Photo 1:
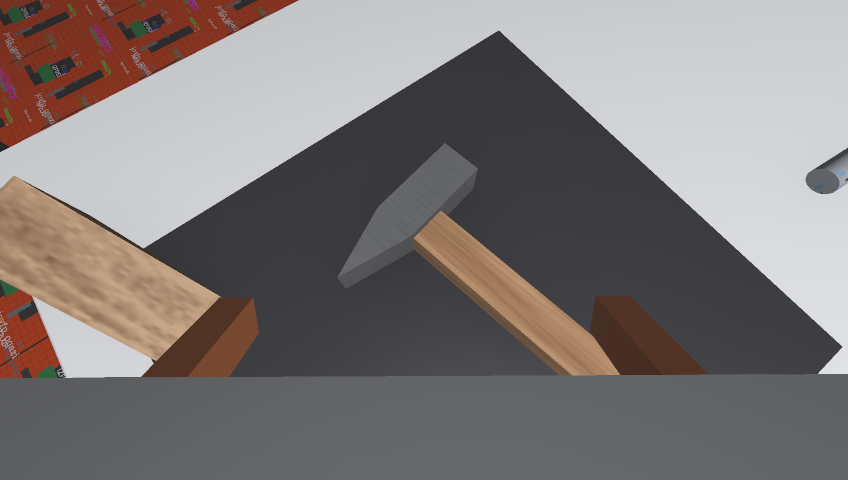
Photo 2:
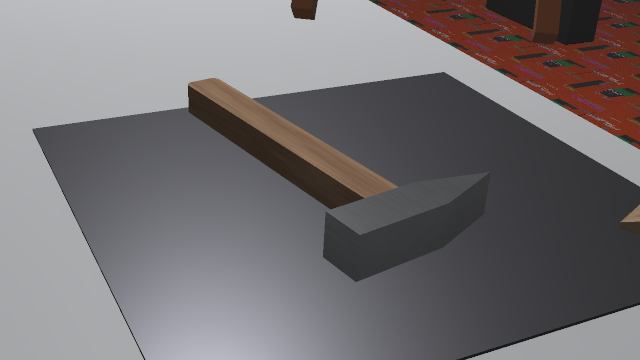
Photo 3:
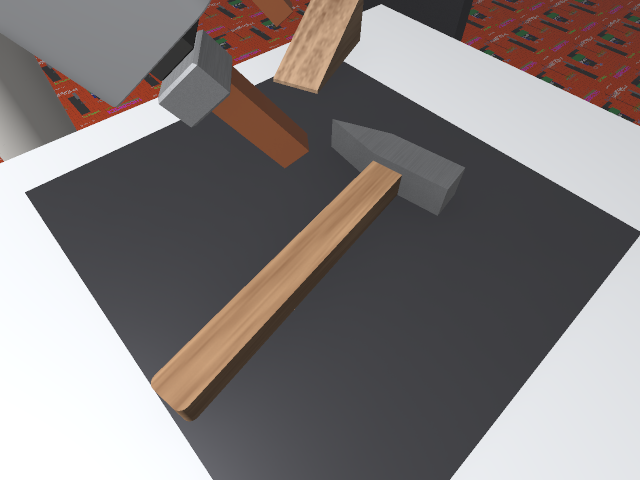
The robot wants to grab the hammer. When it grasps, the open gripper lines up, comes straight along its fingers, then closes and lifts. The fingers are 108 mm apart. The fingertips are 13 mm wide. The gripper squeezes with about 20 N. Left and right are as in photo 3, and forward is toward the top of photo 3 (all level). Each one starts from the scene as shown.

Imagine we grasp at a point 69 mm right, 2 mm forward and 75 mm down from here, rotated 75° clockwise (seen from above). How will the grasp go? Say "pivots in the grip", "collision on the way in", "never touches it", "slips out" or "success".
success

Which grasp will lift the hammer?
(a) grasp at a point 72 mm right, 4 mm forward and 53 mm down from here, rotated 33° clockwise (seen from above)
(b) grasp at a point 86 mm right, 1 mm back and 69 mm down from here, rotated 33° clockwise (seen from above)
(b)

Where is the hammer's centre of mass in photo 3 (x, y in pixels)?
[390, 176]

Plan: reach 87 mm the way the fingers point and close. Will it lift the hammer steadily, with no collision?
No

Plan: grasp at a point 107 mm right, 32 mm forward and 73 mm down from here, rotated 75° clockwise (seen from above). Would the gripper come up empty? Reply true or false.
true

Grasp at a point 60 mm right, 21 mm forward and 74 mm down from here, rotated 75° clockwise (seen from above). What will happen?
It's held firmly, and lifts cleanly.

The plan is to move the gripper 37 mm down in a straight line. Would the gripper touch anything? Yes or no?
No

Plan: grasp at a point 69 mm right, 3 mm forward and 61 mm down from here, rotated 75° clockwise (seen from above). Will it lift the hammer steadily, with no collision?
No.

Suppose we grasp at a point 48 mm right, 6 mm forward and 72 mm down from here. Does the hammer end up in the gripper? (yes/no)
no

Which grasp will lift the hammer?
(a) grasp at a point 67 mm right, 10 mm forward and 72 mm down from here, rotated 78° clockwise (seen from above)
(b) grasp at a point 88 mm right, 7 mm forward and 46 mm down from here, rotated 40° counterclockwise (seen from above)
(a)

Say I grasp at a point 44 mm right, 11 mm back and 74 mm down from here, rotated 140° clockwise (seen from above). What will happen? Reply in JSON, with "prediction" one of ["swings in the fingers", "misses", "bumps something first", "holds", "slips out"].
{"prediction": "holds"}

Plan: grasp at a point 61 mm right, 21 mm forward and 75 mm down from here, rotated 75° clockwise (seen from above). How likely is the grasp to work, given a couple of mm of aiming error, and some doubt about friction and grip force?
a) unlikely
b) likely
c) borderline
b
